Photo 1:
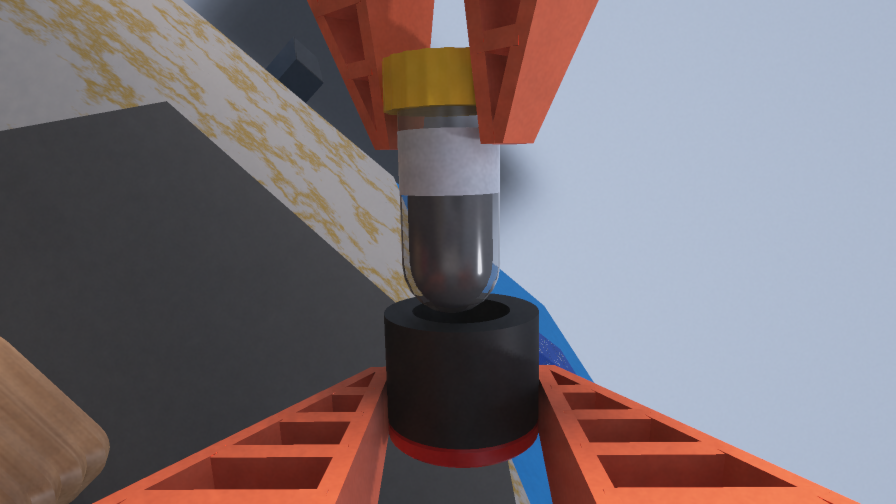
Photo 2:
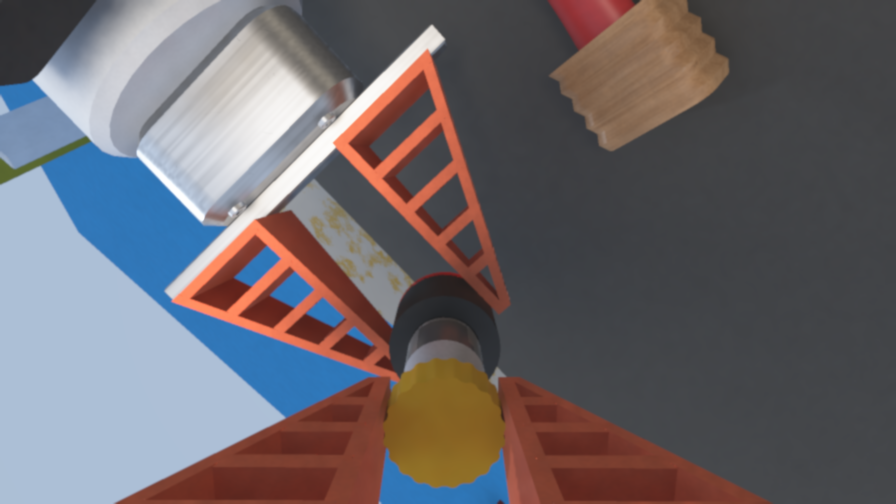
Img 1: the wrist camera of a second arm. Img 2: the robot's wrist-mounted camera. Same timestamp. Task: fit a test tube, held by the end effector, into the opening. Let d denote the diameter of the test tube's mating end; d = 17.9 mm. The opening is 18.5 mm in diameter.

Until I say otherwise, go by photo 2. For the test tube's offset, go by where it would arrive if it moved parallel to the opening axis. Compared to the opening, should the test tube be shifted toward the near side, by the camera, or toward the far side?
Toward the far side, 2.5 mm.
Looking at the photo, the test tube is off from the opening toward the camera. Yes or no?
Yes
